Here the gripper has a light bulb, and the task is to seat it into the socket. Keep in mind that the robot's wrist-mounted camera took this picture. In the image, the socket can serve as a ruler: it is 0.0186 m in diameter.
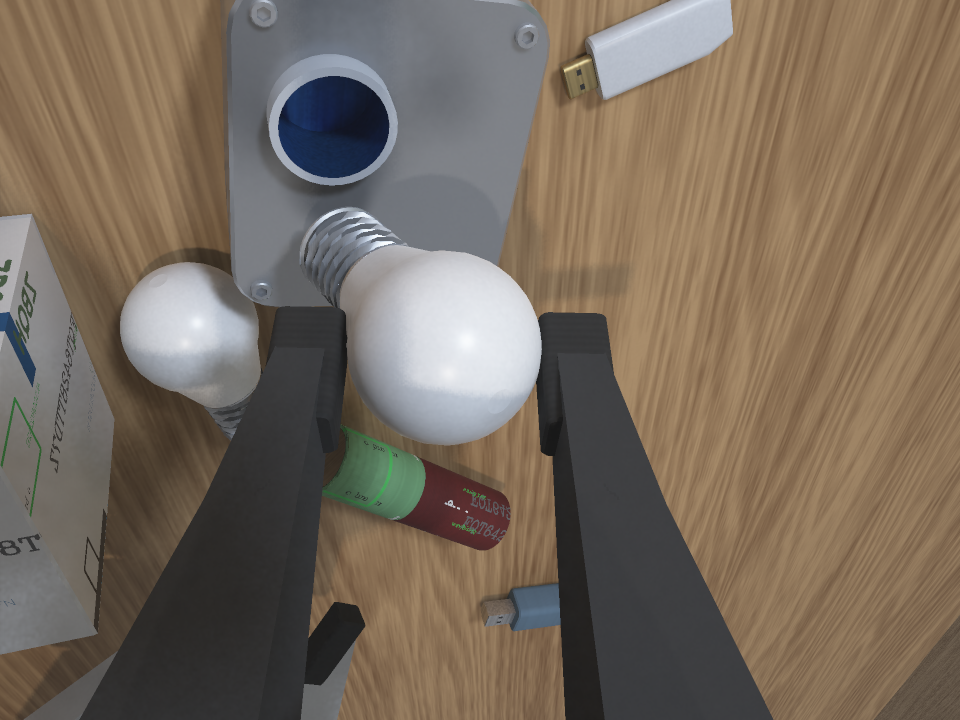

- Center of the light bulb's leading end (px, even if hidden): [340, 247]
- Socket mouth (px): [334, 129]
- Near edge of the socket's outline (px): [322, 77]
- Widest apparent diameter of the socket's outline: 111 px
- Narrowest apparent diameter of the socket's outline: 101 px
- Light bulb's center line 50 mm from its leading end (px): [498, 399]
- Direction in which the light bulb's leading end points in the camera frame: [-0.56, -0.52, 0.64]
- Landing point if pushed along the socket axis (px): [337, 234]
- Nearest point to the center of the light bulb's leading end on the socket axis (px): [337, 140]
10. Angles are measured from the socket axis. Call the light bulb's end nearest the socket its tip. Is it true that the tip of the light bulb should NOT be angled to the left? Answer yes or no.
yes
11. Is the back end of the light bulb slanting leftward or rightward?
It slants rightward.
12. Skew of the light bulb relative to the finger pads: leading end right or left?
Left
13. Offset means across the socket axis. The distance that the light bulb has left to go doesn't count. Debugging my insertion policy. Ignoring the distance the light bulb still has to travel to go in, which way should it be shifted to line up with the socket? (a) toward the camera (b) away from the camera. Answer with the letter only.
a
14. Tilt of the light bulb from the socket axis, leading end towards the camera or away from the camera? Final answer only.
Away
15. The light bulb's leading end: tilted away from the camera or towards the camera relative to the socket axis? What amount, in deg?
Away, 3°
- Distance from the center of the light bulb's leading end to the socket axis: 21.2 mm
